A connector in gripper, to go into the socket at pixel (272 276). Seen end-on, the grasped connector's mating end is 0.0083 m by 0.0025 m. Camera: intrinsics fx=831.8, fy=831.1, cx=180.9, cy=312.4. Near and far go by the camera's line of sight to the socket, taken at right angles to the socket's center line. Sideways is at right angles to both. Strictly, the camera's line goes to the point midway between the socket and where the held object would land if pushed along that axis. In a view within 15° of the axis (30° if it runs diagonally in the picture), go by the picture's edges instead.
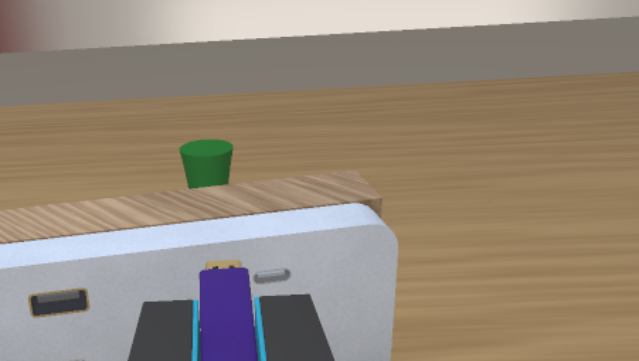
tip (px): (223, 264)
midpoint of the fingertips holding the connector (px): (227, 335)
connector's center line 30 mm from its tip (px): (228, 341)
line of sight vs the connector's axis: 31°
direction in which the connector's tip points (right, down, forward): [0.01, -0.56, 0.83]
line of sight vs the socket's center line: 30°
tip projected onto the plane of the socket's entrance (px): (220, 257)
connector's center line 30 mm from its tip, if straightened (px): (251, 329)
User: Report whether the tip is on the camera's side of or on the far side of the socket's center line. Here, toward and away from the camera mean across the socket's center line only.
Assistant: camera's side
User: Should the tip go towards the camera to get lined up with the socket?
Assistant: no
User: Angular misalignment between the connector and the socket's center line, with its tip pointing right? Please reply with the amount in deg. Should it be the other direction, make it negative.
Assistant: 10
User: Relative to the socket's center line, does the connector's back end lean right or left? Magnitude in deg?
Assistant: left, 10°
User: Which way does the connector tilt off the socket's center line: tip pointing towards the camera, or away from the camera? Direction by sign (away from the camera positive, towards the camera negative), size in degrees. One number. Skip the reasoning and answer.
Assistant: -1
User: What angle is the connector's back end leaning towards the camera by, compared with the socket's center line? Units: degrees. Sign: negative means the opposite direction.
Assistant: -1
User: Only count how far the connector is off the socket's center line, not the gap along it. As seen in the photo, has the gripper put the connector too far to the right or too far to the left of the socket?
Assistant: It has put it too far to the left.
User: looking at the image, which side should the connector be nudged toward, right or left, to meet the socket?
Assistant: right
